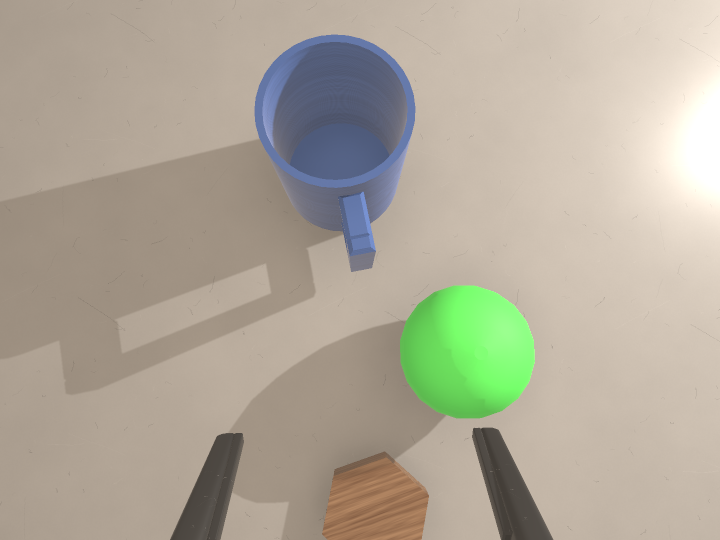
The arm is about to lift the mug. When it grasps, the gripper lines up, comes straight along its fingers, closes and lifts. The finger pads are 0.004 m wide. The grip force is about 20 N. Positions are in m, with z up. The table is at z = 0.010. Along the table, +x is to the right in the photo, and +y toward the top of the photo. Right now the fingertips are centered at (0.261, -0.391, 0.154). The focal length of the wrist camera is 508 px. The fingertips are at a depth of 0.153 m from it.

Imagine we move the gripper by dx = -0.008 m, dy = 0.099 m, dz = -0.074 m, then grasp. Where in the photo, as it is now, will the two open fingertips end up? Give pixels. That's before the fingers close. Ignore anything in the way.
(266, 189) and (412, 186)

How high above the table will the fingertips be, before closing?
0.070 m

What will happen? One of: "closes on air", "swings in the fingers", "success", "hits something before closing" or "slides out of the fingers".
success
